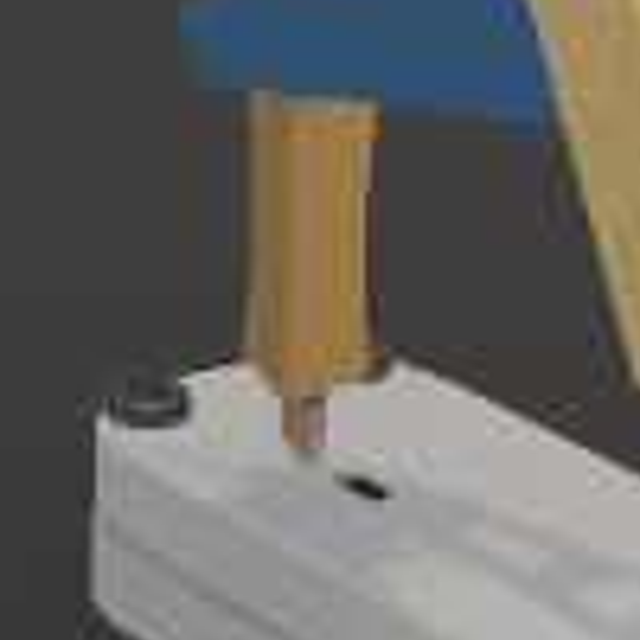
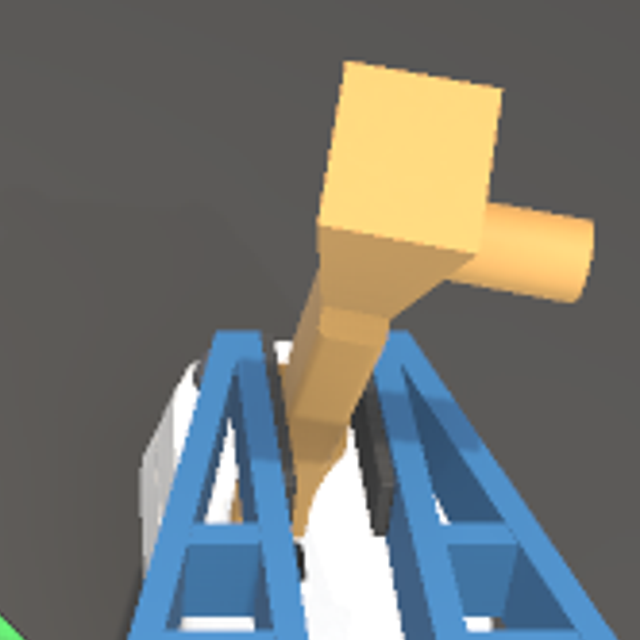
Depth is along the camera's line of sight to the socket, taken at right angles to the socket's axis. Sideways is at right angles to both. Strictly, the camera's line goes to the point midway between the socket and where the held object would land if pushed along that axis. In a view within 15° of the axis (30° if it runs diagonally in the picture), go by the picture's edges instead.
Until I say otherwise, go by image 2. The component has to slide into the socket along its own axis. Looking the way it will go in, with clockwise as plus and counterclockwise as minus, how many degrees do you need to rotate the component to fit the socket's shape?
-12°
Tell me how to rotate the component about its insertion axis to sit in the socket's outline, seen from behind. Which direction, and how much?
Counterclockwise, 12 degrees
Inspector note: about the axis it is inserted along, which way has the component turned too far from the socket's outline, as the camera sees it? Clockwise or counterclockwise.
clockwise
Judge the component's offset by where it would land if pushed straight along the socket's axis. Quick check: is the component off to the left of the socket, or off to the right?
It's off to the left.
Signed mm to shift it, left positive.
-4.6 mm
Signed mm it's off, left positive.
4.6 mm
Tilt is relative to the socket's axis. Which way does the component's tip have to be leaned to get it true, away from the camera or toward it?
Toward
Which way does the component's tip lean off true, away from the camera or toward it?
Away
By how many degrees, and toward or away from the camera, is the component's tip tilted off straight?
15 degrees, away from the camera.
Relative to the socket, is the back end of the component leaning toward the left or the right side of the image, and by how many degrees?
Toward the left side, 3 degrees
